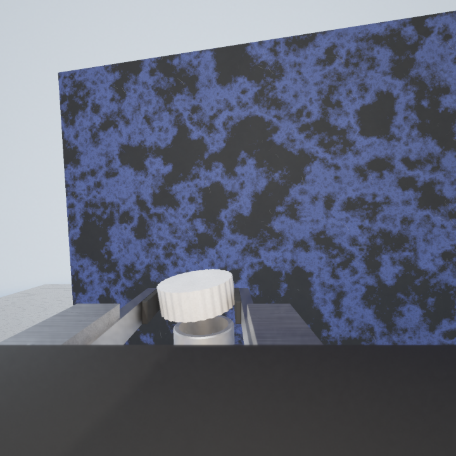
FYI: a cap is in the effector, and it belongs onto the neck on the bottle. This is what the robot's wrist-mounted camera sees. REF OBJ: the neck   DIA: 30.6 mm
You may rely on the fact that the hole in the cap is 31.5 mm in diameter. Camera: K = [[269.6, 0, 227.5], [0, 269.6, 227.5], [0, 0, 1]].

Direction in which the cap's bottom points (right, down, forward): [0.13, 0.99, 0.09]
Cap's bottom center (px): (198, 305)
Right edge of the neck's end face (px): (232, 321)

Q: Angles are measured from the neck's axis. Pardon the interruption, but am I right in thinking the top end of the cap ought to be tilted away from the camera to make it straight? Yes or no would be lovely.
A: Yes
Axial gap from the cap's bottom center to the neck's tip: 0.0101 m
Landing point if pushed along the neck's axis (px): (199, 325)
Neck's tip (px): (203, 324)
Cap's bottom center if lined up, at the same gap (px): (202, 304)
